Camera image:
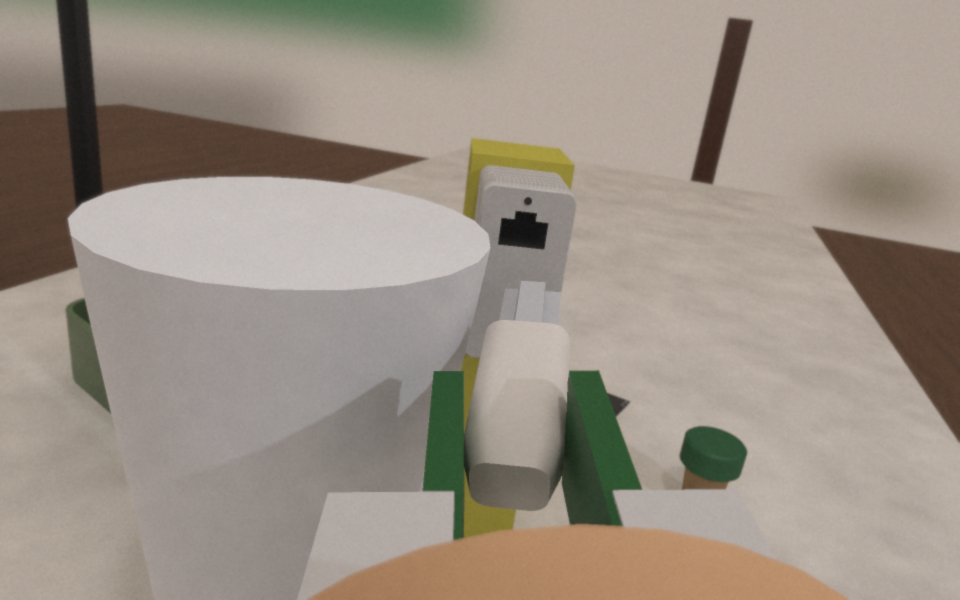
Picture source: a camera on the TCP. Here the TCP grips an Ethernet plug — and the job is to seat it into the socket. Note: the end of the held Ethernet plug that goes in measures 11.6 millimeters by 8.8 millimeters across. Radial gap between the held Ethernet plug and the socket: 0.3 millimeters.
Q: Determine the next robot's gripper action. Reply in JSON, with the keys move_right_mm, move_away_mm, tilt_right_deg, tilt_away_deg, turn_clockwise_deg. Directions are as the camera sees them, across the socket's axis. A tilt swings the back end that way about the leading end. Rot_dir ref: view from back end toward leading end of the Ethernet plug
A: {"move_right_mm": 2.3, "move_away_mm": -5.3, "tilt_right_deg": 13, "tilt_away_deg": -12, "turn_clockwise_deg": 7}
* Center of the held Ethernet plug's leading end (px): [532, 302]
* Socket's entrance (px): [523, 233]
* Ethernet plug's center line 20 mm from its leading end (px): [524, 364]
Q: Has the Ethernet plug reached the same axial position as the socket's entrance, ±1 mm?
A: No
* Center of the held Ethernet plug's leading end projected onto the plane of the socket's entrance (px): [520, 255]
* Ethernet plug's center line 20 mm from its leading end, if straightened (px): [542, 341]
